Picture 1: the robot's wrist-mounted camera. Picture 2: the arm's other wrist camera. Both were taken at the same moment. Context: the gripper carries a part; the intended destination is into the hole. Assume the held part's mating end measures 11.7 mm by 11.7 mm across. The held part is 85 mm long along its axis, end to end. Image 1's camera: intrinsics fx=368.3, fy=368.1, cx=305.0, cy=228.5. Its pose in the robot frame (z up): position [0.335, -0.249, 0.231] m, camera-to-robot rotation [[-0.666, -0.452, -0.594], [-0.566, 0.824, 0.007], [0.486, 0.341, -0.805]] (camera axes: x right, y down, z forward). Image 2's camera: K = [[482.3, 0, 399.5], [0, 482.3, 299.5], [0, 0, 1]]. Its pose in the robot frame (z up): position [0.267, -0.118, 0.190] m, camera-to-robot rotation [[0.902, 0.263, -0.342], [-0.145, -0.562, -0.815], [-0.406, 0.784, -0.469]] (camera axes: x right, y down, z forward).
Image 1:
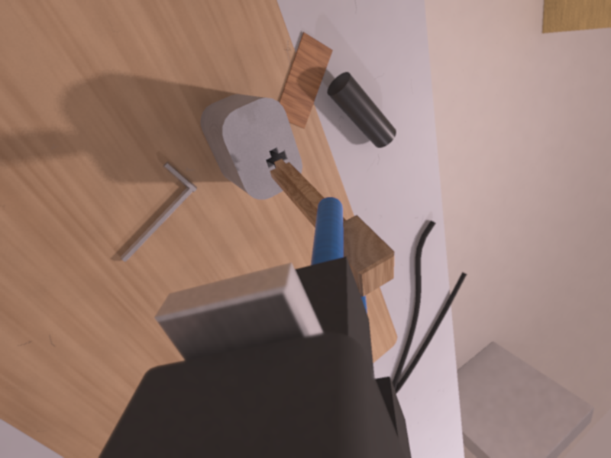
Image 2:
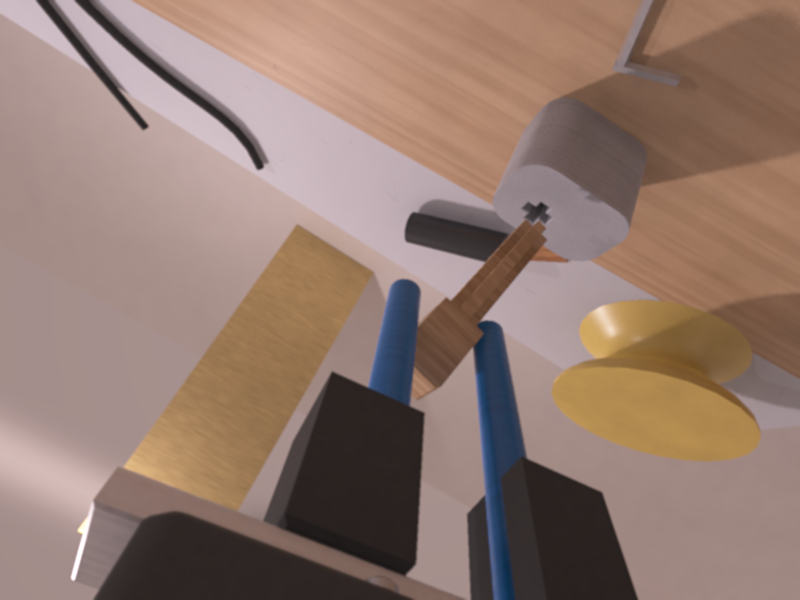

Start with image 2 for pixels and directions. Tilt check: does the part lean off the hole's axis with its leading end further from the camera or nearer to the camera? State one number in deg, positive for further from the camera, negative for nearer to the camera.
10
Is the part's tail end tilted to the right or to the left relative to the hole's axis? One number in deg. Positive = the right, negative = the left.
-13
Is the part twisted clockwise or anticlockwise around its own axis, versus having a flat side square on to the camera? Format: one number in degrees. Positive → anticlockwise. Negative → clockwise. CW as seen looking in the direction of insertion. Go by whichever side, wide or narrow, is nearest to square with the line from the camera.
-6
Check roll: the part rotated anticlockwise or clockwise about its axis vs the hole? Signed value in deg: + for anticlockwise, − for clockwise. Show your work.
Across its leading end, its midline runs from [523, 221] to [544, 242]
Matched to the hole, that would run from [523, 221] to [544, 242]
So it's rolled about 0°
So: 0
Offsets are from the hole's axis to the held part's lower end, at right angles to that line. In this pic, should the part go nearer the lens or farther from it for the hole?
Farther
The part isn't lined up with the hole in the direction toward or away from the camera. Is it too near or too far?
Too near
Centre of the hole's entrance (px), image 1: [276, 159]
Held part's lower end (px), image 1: [280, 169]
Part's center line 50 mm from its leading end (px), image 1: [329, 223]
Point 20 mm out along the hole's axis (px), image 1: [292, 166]
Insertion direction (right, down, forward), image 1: [-0.49, -0.34, 0.80]
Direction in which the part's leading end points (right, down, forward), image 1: [-0.48, -0.58, 0.65]
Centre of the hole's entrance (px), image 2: [537, 213]
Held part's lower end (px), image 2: [533, 231]
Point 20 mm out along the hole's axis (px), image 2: [523, 248]
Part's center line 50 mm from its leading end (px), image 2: [468, 307]
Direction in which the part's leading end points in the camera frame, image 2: [0.60, -0.59, 0.55]
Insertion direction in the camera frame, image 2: [0.41, -0.78, 0.47]
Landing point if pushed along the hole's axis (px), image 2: [543, 206]
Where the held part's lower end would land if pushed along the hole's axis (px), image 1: [269, 163]
